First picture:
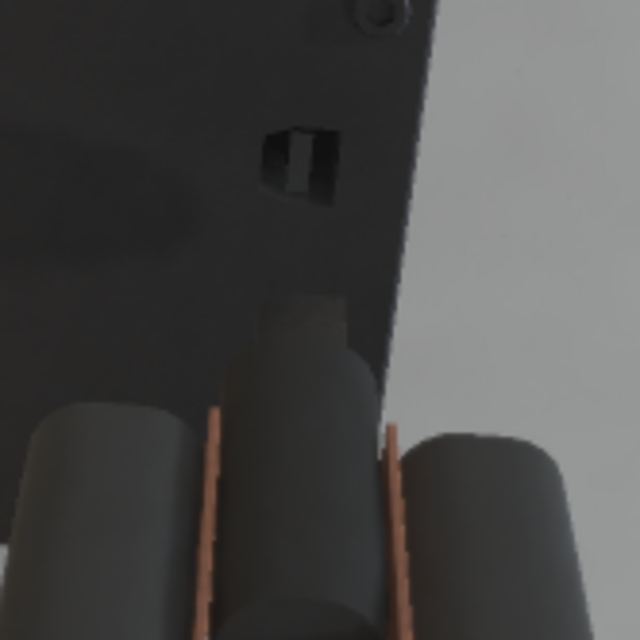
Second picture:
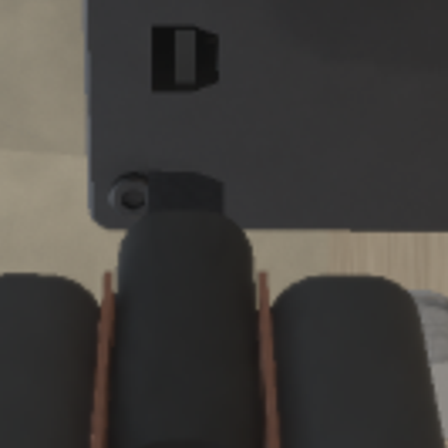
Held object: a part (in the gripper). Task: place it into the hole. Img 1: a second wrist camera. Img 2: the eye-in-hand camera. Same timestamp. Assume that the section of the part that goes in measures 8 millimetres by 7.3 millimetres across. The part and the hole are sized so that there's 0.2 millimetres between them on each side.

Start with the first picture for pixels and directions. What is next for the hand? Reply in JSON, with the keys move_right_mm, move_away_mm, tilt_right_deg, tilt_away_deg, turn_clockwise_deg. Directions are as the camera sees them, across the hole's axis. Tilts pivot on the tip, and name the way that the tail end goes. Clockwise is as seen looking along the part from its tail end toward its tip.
{"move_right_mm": 0.0, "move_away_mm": -0.1, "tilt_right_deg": 0, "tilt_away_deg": 0, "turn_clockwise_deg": 0}
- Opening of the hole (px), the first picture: (299, 166)
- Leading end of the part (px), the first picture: (298, 333)
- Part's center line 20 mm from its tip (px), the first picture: (297, 452)
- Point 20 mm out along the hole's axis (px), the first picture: (298, 253)
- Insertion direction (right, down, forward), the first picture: [0.00, -0.53, 0.85]
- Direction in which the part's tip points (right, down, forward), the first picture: [0.00, -0.53, 0.85]
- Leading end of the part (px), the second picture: (185, 205)
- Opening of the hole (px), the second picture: (185, 59)
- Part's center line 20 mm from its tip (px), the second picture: (185, 311)
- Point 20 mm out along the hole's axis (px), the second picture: (185, 136)
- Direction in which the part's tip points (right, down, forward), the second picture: [0.00, -0.53, 0.85]
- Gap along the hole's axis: 35.6 mm
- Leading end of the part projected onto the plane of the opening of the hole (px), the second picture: (185, 58)
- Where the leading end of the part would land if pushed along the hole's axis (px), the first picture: (299, 166)
